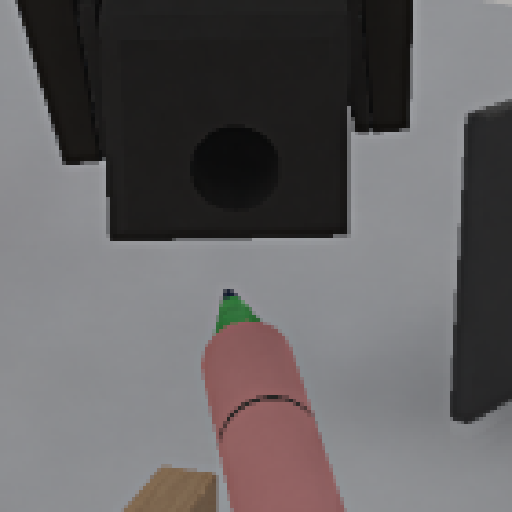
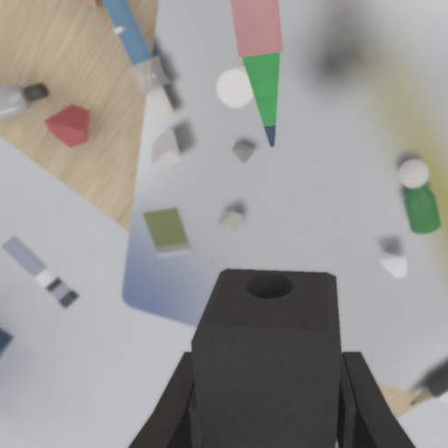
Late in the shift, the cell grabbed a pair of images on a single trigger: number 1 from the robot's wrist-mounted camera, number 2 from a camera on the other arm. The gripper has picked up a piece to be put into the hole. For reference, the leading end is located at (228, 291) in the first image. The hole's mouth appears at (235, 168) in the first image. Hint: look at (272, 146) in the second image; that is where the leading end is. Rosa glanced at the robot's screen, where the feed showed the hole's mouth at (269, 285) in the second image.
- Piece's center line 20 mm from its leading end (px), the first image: (255, 391)
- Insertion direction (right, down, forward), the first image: [-0.08, -0.31, 0.95]
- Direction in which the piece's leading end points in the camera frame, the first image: [-0.19, -0.30, 0.93]
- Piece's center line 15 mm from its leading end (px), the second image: (260, 53)
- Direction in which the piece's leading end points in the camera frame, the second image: [0.12, 0.92, 0.38]
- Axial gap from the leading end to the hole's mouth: 26 mm
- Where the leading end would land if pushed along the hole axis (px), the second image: (273, 279)
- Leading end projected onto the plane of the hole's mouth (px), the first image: (230, 192)
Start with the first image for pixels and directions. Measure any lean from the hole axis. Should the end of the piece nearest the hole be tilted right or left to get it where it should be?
right
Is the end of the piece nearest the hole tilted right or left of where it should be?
left
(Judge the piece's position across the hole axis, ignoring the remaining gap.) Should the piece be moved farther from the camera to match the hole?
No
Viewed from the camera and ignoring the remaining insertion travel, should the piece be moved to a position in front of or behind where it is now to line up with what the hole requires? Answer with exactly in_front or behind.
in_front
